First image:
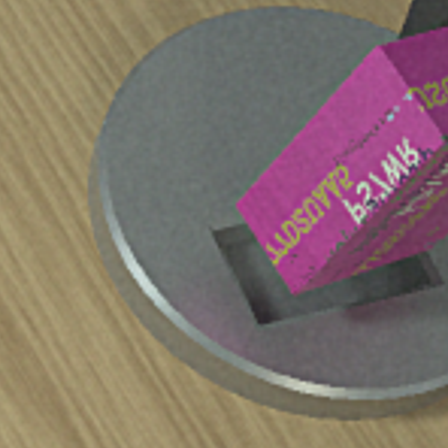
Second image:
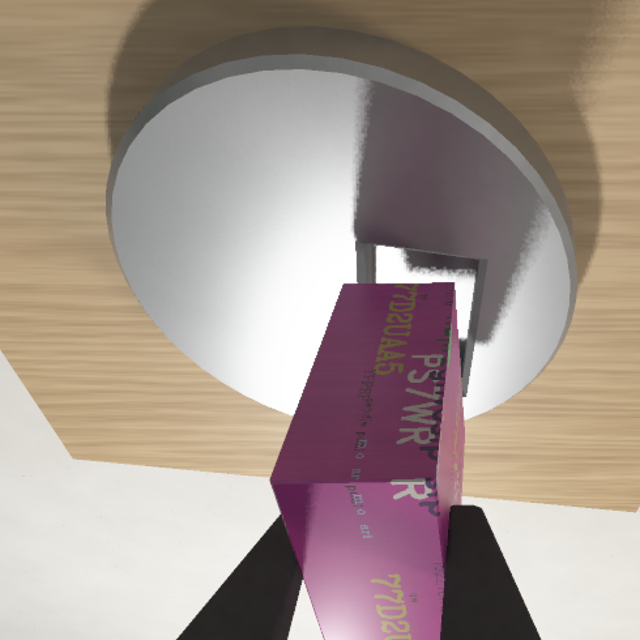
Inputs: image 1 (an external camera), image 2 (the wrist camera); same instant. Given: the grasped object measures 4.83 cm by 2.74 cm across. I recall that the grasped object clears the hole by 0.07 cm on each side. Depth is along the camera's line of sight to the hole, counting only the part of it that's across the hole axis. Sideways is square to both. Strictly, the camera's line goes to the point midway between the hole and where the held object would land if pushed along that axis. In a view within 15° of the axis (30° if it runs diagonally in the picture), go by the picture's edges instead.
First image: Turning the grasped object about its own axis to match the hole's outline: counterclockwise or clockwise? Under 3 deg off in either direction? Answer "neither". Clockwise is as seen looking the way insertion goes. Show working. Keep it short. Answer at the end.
Across its leading end, its midline runs from [305, 185] to [362, 270]
Matched to the hole, that would run from [311, 184] to [355, 272]
So it's rolled about 9° counterclockwise
=> clockwise

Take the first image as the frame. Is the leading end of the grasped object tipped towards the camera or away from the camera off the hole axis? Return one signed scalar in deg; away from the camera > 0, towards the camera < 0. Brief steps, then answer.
If it were straight, the grasped object would be seen about 35° from end-on
It's seen about 45° from end-on
Its back end leans 45 - 35 = 10° away from the camera, so its leading end points towards the camera
=> -10

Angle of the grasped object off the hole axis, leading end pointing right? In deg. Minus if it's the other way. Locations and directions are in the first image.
-8

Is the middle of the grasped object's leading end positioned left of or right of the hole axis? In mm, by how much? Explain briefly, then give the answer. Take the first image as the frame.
Leading end at [333, 227], hole at [324, 253]
Gap along the axis ≈ 12.5 mm
Pushed straight in, it lands at [319, 251]
Its miss has a component of 6.0 px left
Scale that way ≈ 4.0 px/mm
Offset = 6.0 / 4.0 = 1.5 mm
=> left, 1.5 mm

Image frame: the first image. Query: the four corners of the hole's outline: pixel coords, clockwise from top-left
[216, 226], [386, 186], [434, 279], [261, 322]

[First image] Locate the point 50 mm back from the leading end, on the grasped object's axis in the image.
[437, 119]

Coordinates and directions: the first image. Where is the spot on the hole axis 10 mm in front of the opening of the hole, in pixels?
[336, 234]

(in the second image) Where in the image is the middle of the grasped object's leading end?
[409, 364]

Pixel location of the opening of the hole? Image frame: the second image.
[417, 329]

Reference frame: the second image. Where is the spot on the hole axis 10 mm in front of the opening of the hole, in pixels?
[414, 354]

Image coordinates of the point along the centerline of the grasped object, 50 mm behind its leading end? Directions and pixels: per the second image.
[386, 495]

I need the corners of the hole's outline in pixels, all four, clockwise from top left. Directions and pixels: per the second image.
[363, 248], [479, 264], [460, 392], [367, 381]

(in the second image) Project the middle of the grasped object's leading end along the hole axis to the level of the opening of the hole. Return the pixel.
[414, 331]

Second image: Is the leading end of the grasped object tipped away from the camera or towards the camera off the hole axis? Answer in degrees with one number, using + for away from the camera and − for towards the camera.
13

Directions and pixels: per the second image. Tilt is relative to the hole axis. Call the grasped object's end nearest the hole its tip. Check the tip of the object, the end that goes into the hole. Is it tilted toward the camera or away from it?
Away from it
